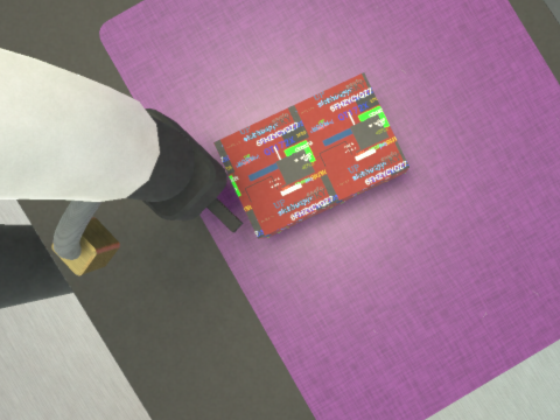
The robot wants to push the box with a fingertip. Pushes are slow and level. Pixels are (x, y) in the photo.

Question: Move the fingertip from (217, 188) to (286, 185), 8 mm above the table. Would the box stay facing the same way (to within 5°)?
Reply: No.
